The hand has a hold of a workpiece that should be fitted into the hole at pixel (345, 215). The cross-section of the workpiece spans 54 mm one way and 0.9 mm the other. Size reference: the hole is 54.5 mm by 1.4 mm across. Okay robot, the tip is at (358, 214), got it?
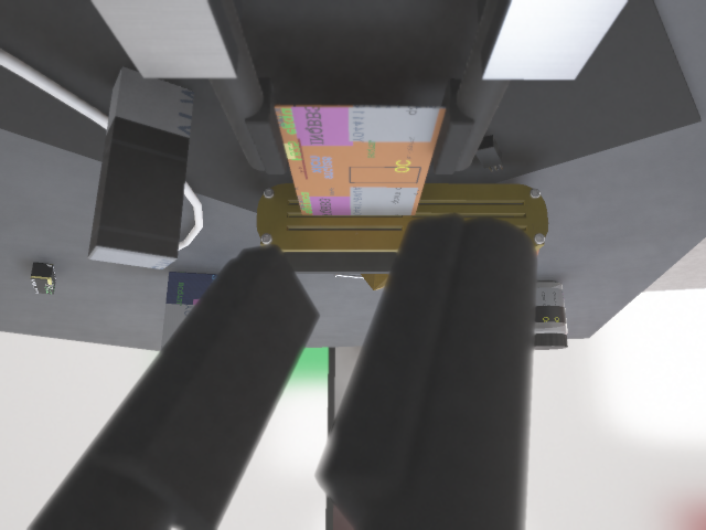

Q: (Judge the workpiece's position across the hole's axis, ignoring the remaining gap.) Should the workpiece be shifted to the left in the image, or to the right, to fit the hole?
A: It should be shifted to the left.
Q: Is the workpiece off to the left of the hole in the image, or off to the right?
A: It's off to the right.
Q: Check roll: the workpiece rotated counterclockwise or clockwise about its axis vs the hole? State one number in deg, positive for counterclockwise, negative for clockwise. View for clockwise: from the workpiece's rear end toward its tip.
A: 0.0
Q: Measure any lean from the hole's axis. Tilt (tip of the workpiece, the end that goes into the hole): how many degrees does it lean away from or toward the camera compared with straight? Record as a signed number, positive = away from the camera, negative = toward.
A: -2.5°
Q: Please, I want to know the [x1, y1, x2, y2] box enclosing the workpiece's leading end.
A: [305, 213, 411, 215]
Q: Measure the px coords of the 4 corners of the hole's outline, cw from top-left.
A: (290, 213), (399, 213), (399, 216), (290, 216)
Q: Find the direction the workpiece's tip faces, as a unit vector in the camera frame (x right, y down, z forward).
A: [-0.02, 0.30, 0.95]
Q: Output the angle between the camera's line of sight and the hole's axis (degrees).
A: 20.7 degrees
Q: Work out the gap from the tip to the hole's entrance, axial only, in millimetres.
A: 0 mm
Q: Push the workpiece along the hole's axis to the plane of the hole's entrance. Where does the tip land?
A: (358, 214)
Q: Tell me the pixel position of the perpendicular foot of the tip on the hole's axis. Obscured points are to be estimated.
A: (345, 214)
